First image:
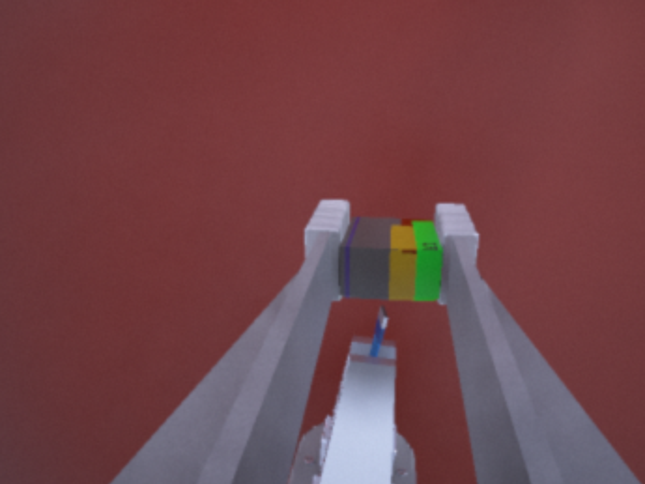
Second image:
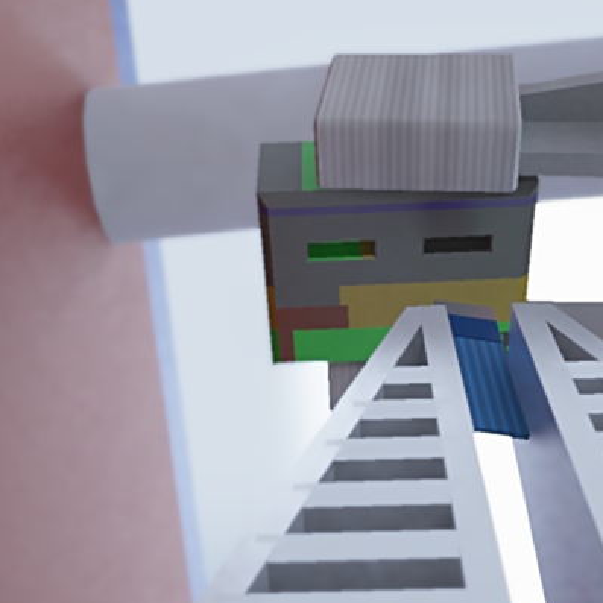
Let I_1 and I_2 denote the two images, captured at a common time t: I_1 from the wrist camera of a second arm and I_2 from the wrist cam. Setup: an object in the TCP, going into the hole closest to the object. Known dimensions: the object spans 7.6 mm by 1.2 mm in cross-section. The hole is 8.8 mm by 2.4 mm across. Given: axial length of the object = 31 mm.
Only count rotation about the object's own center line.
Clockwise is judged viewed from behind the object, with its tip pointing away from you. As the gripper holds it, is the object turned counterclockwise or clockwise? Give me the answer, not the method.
Clockwise

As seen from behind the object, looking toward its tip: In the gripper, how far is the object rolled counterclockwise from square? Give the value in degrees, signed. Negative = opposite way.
-10.8
